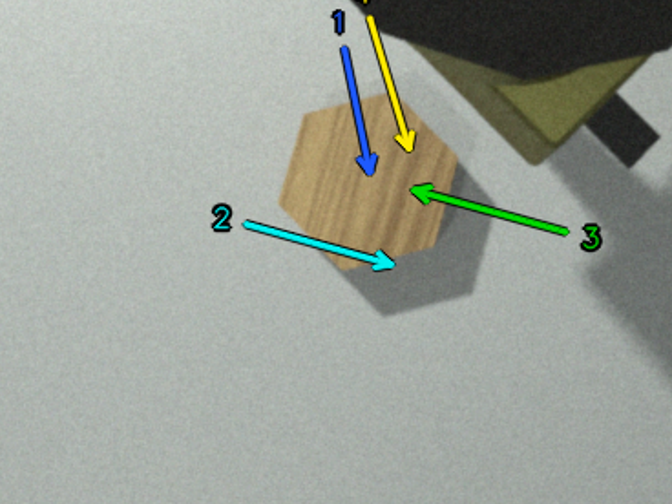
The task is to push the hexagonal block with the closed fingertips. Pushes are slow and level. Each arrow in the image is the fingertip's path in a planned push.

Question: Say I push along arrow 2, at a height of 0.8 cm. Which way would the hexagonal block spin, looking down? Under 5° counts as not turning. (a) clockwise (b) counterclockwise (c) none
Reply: b

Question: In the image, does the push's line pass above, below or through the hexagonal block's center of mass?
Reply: Below it

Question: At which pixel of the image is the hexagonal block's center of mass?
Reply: [370, 181]

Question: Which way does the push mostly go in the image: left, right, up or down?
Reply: right

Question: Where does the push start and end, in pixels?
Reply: From [246, 224] to [390, 264]
